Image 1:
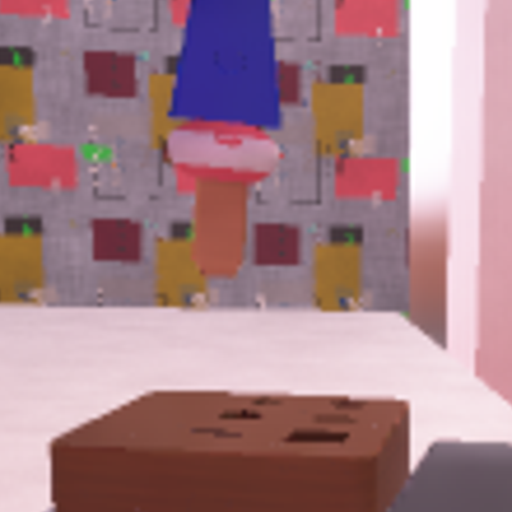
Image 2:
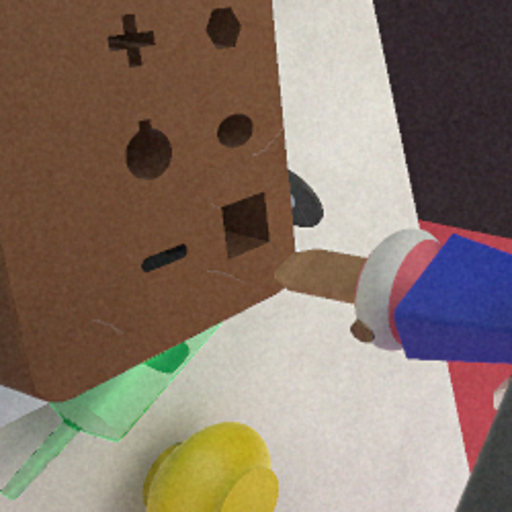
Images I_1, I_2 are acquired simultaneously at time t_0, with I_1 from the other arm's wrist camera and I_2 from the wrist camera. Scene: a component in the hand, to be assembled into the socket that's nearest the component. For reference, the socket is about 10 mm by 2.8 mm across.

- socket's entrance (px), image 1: [216, 432]
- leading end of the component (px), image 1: [217, 276]
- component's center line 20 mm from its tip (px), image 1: [222, 168]
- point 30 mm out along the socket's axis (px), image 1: [213, 274]
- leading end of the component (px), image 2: [285, 265]
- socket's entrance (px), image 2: [165, 257]
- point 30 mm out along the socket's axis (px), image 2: [293, 291]
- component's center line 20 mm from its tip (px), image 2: [388, 285]
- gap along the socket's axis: 29.3 mm
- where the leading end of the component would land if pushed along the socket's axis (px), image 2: [159, 234]
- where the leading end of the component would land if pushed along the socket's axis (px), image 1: [220, 428]

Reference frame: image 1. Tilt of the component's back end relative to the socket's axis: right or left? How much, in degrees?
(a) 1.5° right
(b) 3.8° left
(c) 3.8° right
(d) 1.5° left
c

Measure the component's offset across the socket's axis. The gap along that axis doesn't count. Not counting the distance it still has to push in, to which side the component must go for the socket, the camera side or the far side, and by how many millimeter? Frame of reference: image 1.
To the camera side, 4.7 mm.

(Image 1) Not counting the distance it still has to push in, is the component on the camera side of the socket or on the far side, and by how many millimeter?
On the far side, 4.7 mm.

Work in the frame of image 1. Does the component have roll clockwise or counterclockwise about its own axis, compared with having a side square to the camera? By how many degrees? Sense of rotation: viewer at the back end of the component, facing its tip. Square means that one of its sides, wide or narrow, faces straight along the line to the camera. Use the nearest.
Hard to tell from this view: somewhere between 0.0° and 41.0° counterclockwise. I'd look again from closer, or from another side.

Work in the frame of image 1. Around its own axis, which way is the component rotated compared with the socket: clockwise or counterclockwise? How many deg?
18.6° counterclockwise

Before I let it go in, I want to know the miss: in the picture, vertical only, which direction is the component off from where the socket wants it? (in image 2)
Up

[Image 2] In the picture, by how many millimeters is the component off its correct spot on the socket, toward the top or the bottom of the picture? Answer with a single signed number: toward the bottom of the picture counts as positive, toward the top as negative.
-3.8 mm

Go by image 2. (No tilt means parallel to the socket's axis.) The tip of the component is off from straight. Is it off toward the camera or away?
toward
